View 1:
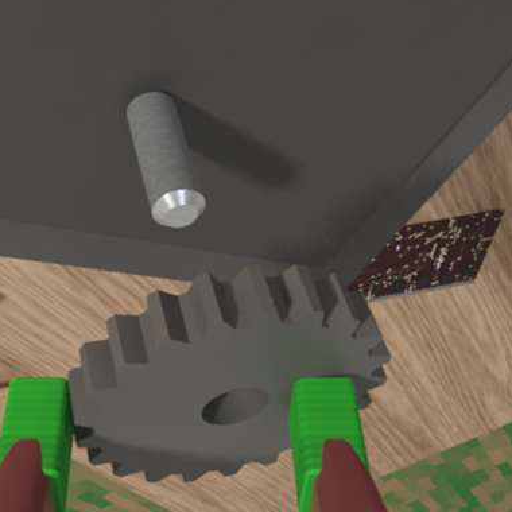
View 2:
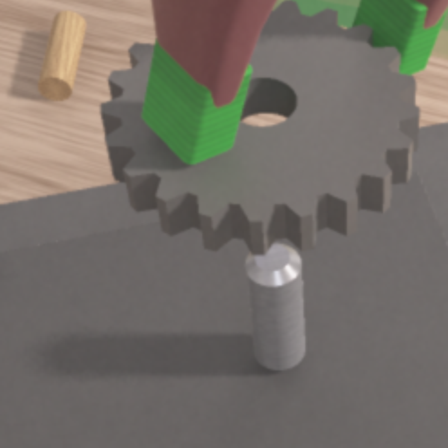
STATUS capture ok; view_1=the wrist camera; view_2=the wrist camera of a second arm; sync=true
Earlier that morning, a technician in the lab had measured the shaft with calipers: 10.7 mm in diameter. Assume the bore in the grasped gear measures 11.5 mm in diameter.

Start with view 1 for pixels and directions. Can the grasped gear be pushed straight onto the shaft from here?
Yes. It's lined up and straight, so guide it straight on.
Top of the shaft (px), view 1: [181, 216]
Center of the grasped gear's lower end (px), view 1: [222, 361]
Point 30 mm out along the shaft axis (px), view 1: [219, 347]
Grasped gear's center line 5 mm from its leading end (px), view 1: [230, 387]
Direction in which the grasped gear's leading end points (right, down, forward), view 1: [-0.22, -0.72, 0.66]
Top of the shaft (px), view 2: [272, 257]
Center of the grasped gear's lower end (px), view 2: [265, 137]
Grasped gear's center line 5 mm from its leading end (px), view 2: [263, 116]
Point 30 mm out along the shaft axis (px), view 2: [264, 148]
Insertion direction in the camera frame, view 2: [-0.08, 0.62, 0.78]
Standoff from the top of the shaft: 33.0 mm
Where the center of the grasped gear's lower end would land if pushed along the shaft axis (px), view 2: [274, 258]
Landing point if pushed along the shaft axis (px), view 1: [180, 215]
